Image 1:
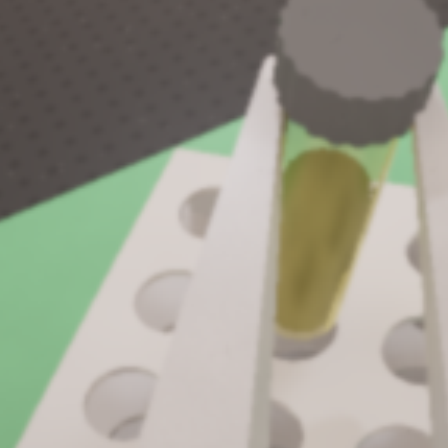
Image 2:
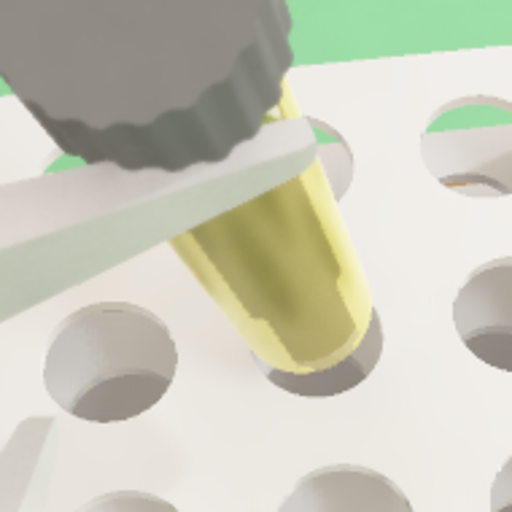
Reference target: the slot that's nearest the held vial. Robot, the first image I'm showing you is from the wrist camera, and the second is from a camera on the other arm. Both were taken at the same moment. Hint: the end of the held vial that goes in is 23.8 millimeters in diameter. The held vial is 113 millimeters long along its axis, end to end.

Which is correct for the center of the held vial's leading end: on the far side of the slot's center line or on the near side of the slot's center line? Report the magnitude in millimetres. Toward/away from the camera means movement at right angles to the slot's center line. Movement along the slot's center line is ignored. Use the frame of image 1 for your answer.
Near side, 3.0 mm
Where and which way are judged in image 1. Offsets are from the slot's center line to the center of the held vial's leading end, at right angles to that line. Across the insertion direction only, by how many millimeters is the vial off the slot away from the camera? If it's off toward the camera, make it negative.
-3.0 mm
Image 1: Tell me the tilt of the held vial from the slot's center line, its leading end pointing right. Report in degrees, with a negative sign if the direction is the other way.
-7
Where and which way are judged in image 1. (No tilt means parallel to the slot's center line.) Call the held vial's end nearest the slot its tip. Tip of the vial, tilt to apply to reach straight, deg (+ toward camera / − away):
14°
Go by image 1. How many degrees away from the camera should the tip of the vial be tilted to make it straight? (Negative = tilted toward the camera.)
-14°
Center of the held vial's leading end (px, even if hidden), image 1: [298, 302]
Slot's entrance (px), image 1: [295, 326]
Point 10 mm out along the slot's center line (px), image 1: [293, 306]
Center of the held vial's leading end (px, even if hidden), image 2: [305, 308]
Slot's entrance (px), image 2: [316, 336]
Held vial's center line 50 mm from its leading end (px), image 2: [248, 209]
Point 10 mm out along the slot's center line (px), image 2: [316, 310]
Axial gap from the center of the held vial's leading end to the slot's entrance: 15.7 mm
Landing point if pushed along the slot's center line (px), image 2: [305, 349]
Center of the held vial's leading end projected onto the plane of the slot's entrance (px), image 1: [301, 334]
